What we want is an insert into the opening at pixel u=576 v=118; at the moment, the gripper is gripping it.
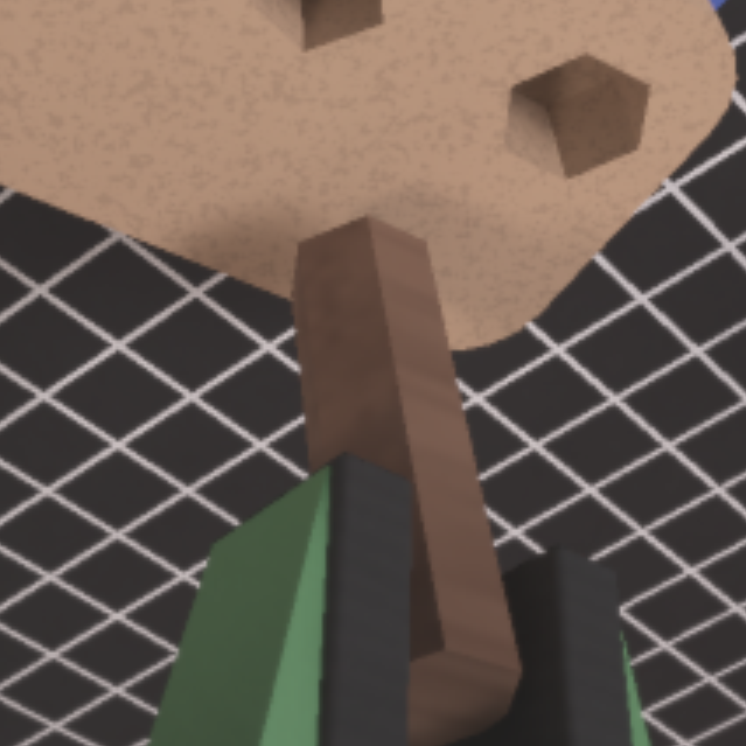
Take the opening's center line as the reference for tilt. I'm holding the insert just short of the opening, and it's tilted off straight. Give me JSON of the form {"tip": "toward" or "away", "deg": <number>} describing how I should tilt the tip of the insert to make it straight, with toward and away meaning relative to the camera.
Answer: {"tip": "away", "deg": 3}

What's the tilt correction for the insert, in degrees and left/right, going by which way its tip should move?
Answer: 3° right

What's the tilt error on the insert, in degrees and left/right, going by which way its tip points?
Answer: 3° left

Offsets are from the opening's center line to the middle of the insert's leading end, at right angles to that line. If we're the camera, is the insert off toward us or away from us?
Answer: away from us

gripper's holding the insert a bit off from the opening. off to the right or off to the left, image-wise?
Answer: to the left

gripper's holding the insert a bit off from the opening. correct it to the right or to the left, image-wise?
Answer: to the right

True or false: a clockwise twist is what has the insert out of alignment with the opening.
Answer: True

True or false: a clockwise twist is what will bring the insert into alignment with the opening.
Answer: False
